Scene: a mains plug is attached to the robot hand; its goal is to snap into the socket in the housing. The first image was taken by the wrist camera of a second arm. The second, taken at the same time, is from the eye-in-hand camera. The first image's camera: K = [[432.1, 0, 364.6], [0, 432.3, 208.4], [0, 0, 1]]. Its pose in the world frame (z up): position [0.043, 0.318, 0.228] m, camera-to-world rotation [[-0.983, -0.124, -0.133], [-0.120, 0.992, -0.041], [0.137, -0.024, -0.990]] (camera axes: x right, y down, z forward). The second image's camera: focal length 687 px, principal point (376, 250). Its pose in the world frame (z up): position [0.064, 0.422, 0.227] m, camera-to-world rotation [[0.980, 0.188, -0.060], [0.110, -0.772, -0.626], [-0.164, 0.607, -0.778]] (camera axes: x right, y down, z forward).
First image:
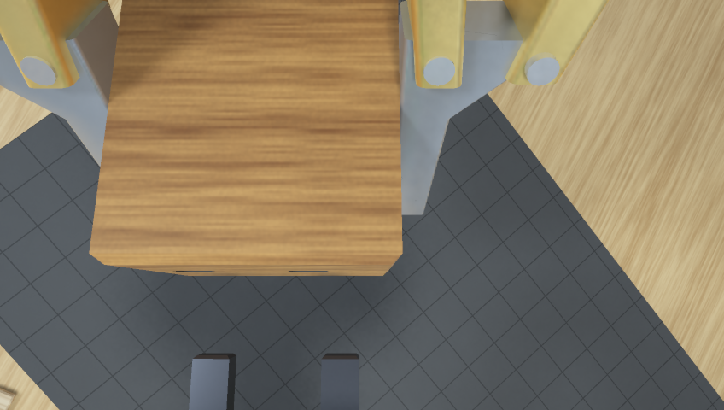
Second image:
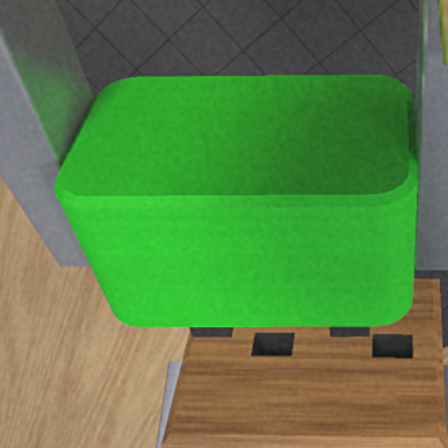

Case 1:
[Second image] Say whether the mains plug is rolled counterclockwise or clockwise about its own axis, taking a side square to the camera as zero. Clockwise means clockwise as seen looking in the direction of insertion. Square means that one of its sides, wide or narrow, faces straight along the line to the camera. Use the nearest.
Clockwise
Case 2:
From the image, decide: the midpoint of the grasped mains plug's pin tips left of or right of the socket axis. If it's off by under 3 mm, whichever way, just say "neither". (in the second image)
Left
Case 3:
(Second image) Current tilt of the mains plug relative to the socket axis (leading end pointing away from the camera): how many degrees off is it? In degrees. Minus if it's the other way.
-0.9
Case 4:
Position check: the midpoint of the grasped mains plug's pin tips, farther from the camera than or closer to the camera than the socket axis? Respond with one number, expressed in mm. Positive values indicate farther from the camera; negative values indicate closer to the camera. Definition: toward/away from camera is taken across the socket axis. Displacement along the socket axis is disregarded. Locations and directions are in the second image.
-5
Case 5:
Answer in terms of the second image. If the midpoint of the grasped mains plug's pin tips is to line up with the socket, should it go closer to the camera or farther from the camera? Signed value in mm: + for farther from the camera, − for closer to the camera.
5
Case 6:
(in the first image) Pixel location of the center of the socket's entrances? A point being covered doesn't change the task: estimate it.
(253, 271)
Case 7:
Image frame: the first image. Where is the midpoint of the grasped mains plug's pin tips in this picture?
(277, 354)
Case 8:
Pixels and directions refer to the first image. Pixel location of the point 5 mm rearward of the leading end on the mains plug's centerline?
(276, 384)
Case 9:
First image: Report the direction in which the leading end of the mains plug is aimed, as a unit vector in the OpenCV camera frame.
[0.00, -0.98, 0.19]
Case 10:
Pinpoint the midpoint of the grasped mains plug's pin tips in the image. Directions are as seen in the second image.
(282, 328)
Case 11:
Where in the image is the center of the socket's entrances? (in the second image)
(332, 345)
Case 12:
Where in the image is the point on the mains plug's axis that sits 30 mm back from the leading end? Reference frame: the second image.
(255, 191)
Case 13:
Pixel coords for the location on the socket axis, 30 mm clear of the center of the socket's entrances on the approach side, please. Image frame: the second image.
(320, 233)
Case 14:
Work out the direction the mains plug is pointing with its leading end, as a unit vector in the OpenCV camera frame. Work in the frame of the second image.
[0.01, 0.68, 0.74]
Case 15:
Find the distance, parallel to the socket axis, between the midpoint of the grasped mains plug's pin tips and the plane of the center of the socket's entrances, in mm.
15 mm
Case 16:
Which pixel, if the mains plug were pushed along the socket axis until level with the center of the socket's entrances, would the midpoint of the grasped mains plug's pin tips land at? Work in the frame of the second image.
(292, 376)
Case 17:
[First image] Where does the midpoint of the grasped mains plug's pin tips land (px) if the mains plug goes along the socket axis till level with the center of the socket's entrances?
(281, 269)
